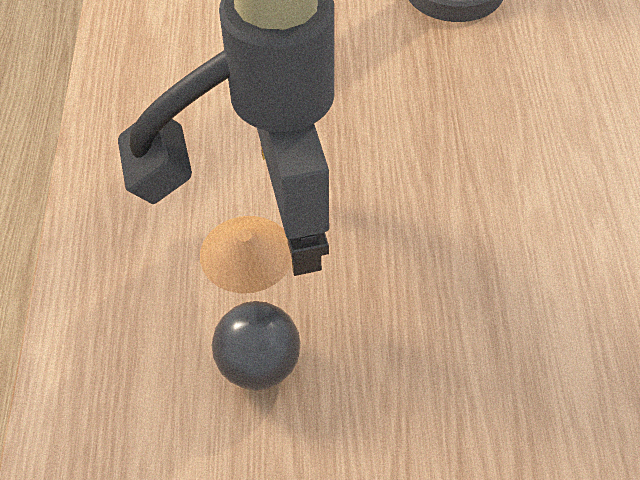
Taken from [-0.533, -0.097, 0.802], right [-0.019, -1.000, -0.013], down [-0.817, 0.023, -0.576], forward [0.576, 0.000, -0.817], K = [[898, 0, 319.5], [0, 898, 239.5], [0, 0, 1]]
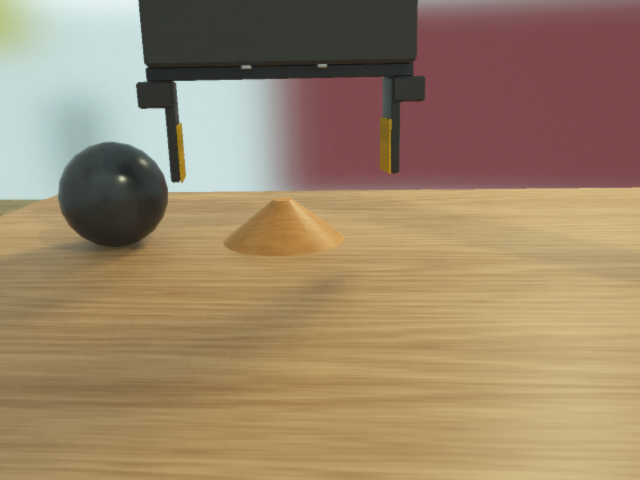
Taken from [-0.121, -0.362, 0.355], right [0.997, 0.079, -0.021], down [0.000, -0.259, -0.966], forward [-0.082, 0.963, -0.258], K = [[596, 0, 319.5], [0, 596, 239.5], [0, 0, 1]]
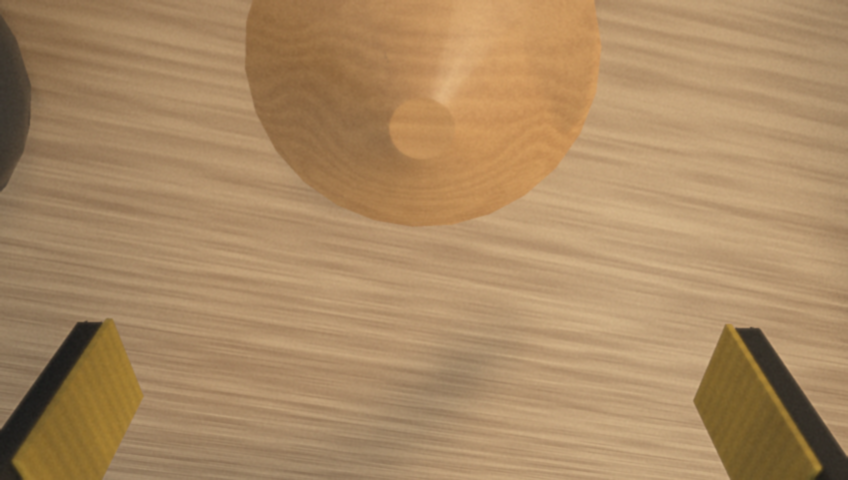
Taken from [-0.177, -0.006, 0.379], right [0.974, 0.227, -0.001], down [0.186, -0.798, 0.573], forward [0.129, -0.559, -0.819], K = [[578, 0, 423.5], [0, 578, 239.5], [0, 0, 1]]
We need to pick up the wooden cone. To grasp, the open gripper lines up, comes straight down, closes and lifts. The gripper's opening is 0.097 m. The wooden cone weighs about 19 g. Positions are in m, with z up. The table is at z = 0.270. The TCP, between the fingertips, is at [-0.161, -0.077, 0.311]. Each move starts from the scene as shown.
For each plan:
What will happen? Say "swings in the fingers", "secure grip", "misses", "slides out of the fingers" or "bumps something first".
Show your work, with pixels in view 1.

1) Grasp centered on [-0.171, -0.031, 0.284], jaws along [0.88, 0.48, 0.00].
Open fingertips: [197, 199] and [258, 297]
Their height above the table: 0.014 m
Way in: clear.
The fingers overlap it by 0.009 m from their tips.
They meet a corner or a slope.
That's too steep for friction to hold.
Answer: slides out of the fingers

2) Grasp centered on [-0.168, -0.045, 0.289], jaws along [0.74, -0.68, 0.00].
Open fingertips: [196, 282] and [293, 196]
Their height above the table: 0.019 m
Way in: clear.
The fingers overlap it by 0.004 m from their tips.
They meet a corner or a slope.
That's too steep for friction to hold.
Answer: slides out of the fingers
